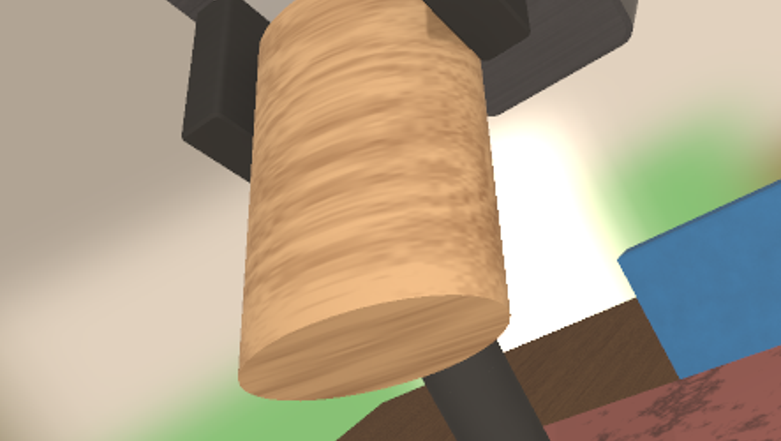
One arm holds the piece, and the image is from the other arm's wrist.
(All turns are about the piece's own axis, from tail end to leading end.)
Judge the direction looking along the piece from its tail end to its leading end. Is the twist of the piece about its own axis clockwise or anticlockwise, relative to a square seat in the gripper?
anticlockwise
